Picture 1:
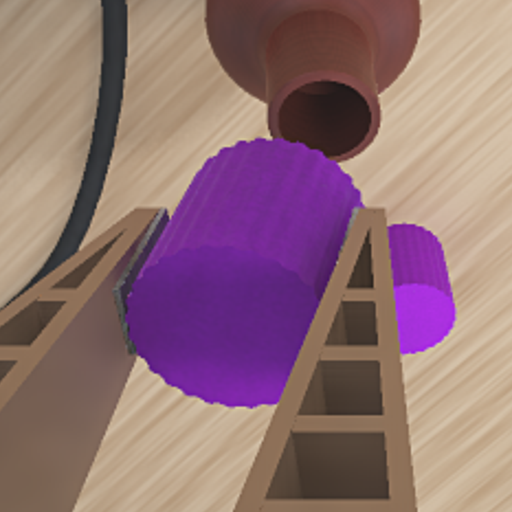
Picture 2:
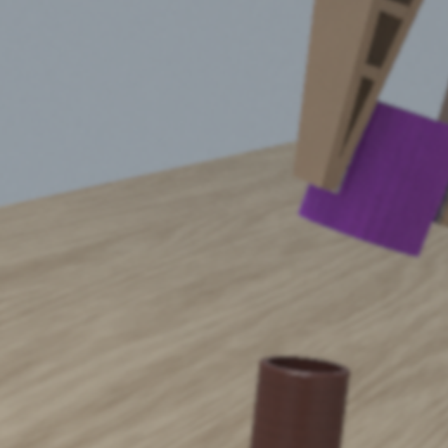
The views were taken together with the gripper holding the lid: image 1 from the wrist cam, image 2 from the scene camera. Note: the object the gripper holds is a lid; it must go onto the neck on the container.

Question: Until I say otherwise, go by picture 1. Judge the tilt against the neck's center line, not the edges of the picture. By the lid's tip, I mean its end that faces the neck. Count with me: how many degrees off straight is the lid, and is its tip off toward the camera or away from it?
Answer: 4 degrees, away from the camera.

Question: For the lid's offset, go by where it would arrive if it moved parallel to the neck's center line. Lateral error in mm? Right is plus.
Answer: -7 mm

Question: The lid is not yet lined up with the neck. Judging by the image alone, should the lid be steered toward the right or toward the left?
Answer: Toward the right

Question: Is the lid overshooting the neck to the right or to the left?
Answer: left

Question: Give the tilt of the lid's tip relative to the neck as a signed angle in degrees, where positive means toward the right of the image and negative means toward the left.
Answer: +14°

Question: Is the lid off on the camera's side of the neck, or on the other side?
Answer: the camera's side
